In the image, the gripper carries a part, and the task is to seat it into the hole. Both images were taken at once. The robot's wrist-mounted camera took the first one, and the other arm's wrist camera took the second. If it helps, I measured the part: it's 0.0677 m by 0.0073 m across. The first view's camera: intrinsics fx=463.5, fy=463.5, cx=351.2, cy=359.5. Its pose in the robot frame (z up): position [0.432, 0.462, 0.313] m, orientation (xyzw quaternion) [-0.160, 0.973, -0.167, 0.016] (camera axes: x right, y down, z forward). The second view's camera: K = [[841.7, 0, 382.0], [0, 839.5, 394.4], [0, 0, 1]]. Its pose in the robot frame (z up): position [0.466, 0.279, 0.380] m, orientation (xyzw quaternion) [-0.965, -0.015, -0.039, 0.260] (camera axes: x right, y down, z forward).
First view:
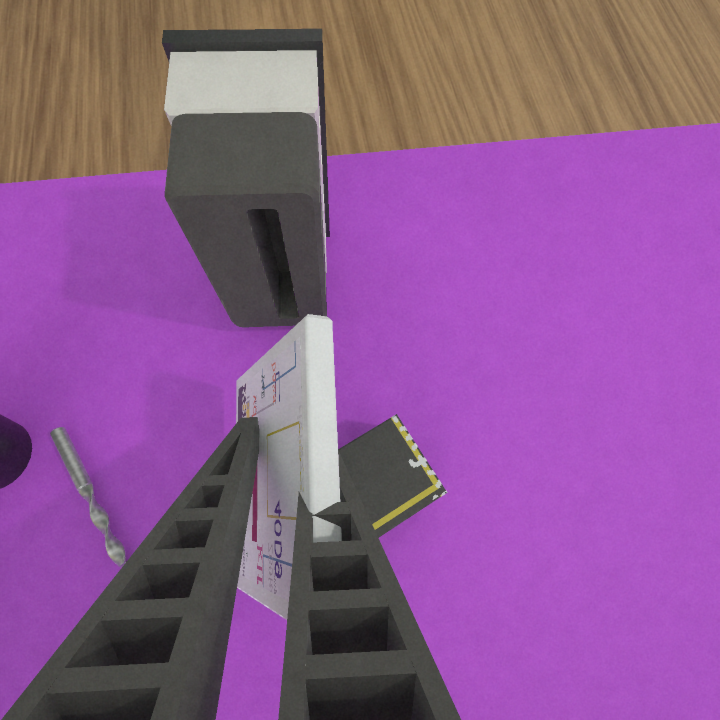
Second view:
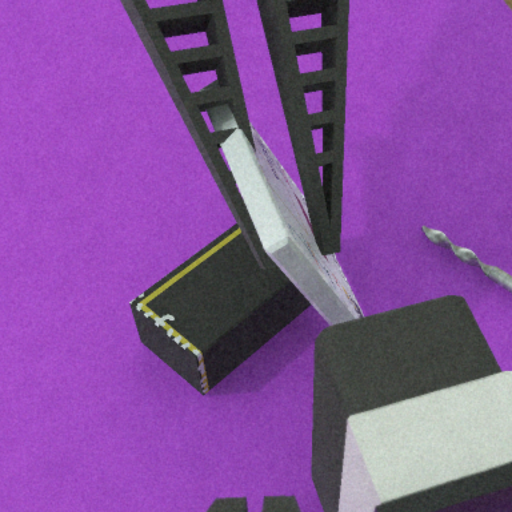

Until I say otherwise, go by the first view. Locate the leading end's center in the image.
(275, 352)
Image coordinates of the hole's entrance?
(278, 275)
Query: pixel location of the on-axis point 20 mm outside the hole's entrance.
(277, 331)
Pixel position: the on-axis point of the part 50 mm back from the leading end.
(276, 529)
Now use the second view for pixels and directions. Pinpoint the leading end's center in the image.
(330, 308)
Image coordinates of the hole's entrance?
(362, 398)
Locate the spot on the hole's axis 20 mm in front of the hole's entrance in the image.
(339, 341)
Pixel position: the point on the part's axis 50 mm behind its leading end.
(278, 193)
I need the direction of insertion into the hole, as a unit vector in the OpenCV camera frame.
[0.35, 0.82, -0.44]
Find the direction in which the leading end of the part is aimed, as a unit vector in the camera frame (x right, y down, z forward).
[0.36, 0.79, -0.50]
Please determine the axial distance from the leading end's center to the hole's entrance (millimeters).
28.7 mm
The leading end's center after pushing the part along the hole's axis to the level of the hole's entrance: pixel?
(364, 390)
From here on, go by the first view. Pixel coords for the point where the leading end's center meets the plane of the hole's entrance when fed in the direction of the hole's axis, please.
(275, 268)
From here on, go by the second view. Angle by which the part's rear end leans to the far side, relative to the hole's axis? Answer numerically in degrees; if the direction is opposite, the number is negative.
4
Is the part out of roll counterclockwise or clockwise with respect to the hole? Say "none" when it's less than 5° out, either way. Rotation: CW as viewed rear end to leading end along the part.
clockwise
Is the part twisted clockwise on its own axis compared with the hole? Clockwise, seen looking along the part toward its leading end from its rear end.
yes
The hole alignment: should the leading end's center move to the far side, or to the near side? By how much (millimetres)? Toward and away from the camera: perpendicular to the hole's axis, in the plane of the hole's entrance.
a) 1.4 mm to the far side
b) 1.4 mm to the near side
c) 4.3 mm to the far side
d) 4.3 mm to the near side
c
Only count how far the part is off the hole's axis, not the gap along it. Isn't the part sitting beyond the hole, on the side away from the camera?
No
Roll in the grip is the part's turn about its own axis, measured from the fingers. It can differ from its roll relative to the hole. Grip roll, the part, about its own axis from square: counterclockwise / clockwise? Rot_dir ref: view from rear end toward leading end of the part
clockwise
